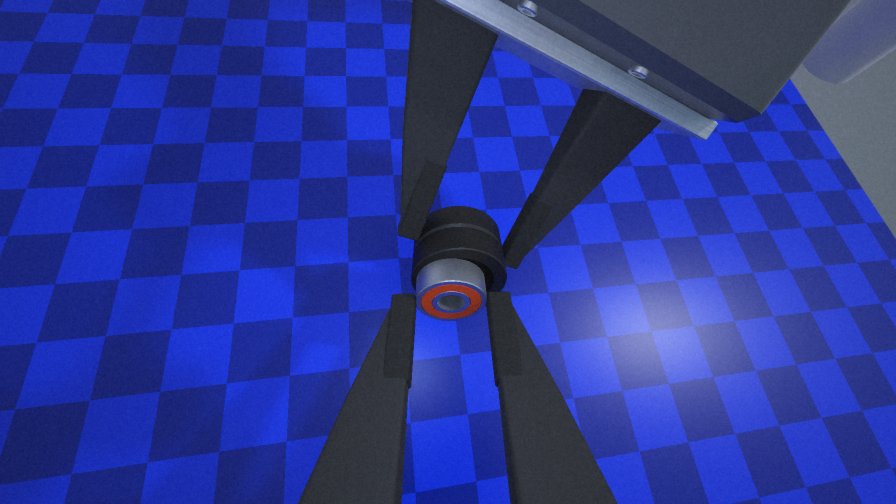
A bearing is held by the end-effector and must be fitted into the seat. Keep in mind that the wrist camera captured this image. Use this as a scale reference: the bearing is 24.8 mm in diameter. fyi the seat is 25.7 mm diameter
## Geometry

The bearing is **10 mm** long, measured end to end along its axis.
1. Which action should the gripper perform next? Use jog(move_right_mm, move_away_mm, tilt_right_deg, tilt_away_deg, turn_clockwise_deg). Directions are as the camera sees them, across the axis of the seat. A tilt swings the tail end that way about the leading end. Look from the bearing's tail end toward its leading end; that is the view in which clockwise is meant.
jog(3.1, 0.9, -1, 0, 0)

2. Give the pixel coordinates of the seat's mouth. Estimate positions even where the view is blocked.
(459, 281)

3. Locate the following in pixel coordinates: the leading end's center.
(450, 281)

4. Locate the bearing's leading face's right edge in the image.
(484, 279)

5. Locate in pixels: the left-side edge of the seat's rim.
(424, 282)

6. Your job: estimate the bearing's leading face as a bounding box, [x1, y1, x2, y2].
[416, 258, 484, 300]

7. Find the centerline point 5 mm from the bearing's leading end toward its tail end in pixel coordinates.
(450, 292)

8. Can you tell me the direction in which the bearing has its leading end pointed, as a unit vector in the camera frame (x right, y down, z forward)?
[-0.02, -0.73, 0.68]

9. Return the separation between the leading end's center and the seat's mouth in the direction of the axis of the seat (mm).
0.3 mm

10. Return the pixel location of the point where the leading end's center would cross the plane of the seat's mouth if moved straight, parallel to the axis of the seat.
(450, 280)

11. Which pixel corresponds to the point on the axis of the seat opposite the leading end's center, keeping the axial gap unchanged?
(459, 282)
